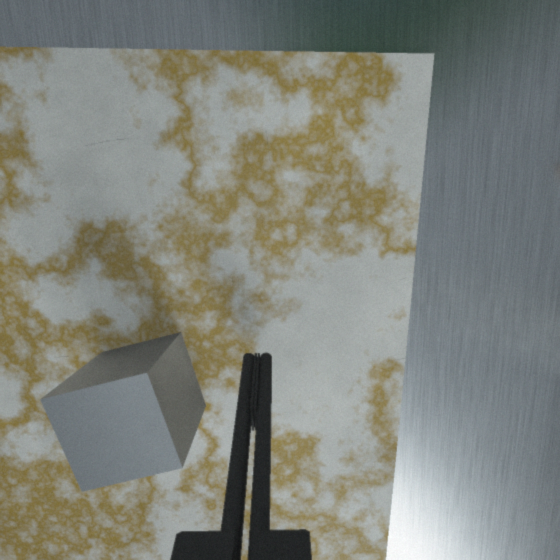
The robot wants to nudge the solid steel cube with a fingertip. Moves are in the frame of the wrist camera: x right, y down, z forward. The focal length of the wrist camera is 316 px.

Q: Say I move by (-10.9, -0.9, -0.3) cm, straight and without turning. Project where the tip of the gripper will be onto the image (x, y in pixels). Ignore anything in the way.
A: (24, 345)

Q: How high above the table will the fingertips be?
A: 1.1 cm

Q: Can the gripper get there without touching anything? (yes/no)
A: no
